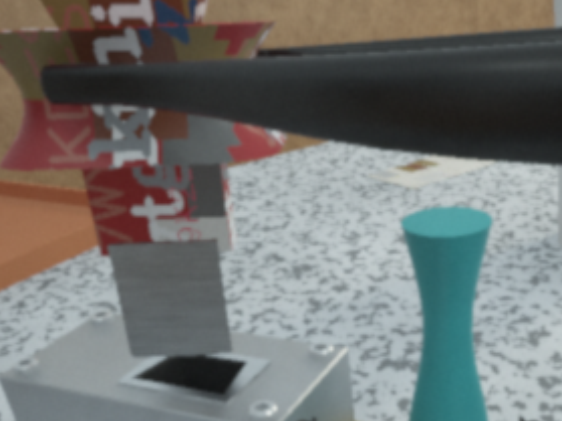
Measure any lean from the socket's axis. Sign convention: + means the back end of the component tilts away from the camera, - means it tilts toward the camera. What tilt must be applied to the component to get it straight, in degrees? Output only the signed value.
-4
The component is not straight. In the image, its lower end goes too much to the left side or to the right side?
left
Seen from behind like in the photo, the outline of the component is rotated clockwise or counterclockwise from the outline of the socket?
counterclockwise
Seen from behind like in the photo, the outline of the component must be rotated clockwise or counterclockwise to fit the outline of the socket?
clockwise
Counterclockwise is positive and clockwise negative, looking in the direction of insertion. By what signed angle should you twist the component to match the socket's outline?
-26°
